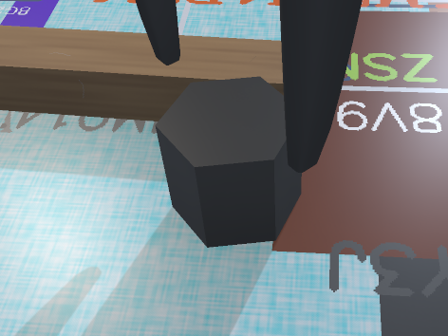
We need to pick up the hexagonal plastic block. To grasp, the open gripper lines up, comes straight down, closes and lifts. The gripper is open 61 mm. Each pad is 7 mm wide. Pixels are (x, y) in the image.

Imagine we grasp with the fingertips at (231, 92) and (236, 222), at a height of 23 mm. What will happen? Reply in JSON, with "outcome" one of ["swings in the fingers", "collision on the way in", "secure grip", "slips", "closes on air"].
{"outcome": "secure grip"}
